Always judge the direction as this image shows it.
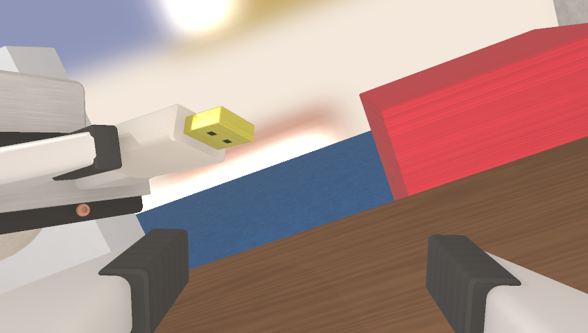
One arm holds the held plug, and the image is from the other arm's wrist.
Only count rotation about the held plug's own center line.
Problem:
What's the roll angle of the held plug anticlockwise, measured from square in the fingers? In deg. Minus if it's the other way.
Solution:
-21
